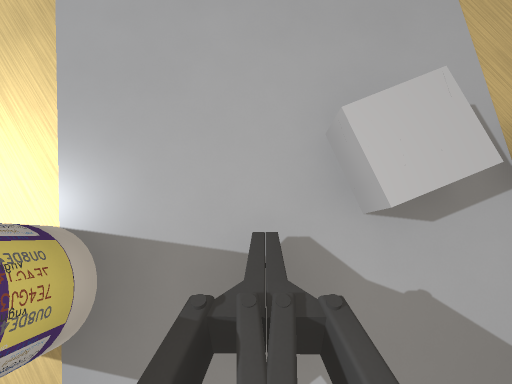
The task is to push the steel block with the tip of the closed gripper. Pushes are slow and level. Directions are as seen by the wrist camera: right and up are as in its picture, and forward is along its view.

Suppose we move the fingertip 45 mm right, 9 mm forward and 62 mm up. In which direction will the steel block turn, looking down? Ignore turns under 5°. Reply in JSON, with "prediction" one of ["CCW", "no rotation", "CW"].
{"prediction": "CW"}
